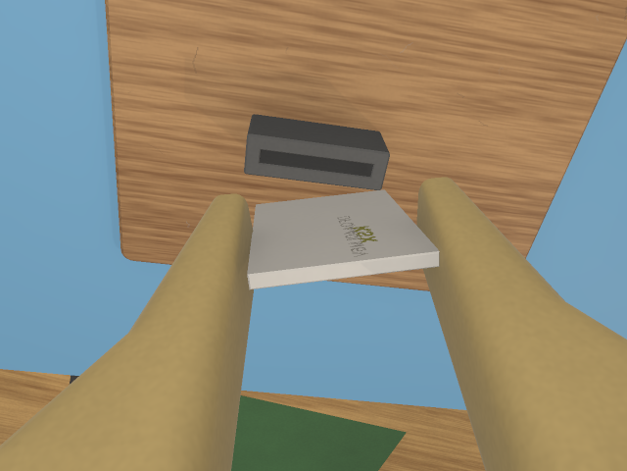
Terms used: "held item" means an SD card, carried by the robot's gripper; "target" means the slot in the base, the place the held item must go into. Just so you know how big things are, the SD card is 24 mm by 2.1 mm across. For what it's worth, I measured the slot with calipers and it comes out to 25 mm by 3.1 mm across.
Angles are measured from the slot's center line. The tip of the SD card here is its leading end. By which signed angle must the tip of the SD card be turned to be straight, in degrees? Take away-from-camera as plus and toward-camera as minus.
-12°

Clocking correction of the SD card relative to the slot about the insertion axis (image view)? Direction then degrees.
CW 14 deg

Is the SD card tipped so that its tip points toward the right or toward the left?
Its tip points toward the left.

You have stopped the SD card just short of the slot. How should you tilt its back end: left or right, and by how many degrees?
Left, 4°
